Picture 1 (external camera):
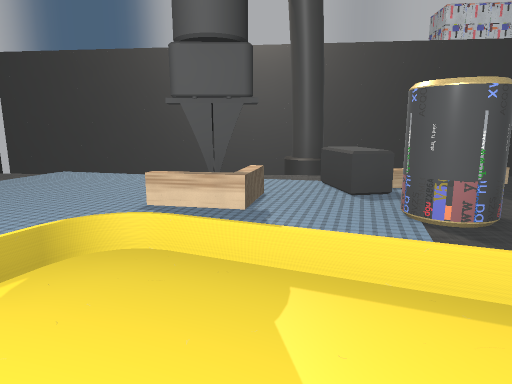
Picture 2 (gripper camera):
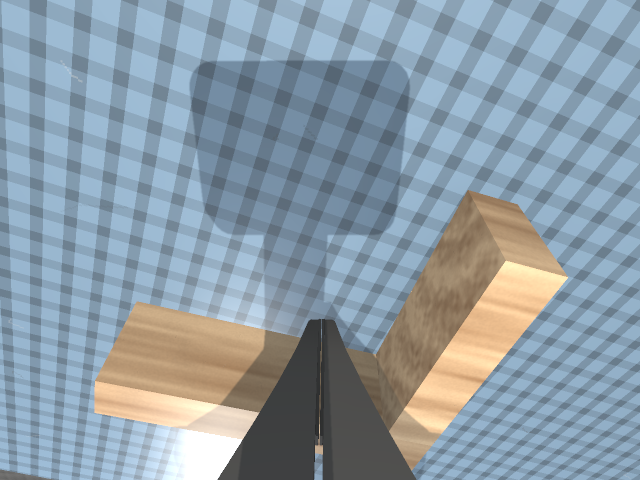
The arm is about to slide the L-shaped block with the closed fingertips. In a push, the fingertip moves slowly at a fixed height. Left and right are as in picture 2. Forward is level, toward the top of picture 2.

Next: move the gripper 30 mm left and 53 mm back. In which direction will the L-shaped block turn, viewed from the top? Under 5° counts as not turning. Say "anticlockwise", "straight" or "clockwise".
anticlockwise
